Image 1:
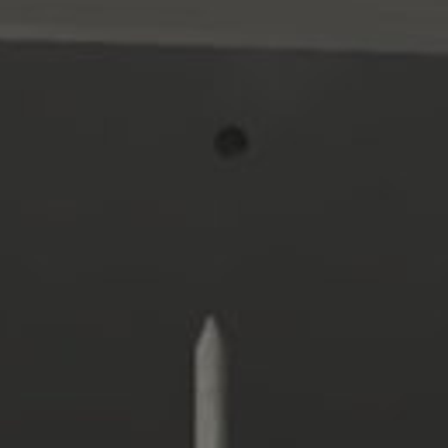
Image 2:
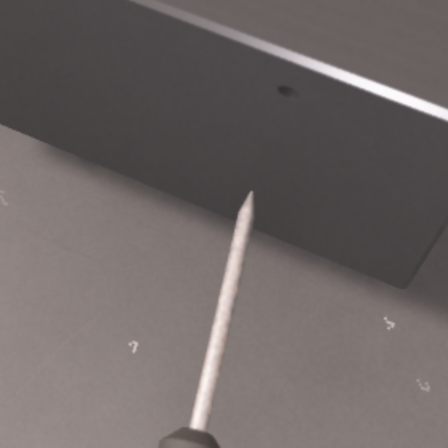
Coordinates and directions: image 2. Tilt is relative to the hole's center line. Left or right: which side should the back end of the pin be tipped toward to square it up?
Left

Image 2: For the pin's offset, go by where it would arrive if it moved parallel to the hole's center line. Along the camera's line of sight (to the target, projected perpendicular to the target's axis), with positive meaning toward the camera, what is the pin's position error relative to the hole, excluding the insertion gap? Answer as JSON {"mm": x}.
{"mm": -5.6}
